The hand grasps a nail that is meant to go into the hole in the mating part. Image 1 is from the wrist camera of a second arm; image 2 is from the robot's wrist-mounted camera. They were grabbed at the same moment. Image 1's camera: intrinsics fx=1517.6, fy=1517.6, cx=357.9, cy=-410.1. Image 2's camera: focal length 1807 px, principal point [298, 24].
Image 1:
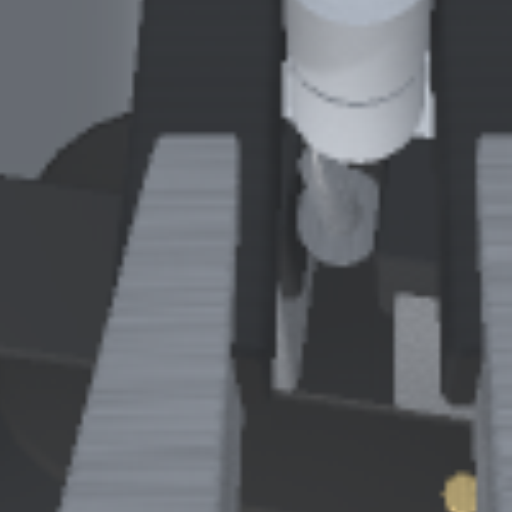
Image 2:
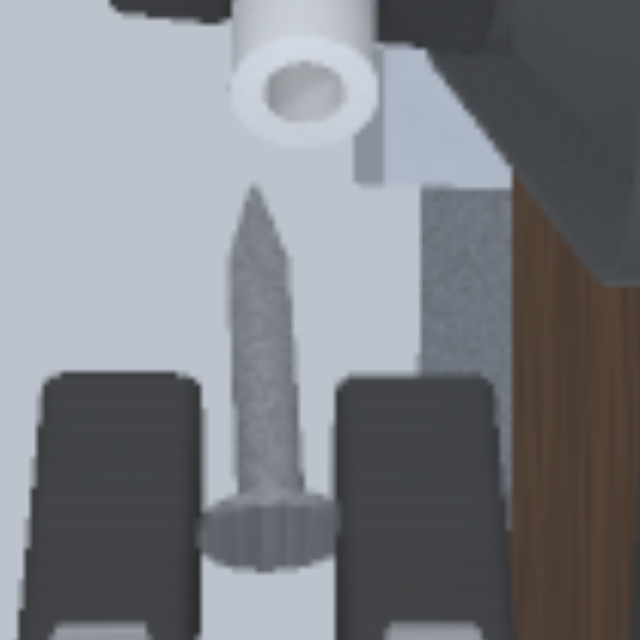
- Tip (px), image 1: [315, 145]
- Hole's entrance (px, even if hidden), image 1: [357, 96]
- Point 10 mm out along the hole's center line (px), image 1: [357, 147]
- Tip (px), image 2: [253, 187]
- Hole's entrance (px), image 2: [304, 93]
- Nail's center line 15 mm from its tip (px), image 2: [263, 367]
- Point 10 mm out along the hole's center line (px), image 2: [305, 183]
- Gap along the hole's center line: 10.6 mm
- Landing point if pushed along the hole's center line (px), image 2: [255, 91]
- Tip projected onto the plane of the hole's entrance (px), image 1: [313, 92]
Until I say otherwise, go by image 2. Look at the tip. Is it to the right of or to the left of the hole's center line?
Left
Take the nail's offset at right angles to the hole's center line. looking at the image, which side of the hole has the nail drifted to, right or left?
left
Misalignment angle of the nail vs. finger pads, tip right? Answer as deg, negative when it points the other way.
-3
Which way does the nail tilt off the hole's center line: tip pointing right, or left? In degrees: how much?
3° left
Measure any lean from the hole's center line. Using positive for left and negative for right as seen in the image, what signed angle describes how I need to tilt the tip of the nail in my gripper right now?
-3°
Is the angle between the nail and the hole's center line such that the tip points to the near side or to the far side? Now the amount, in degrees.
10° to the near side
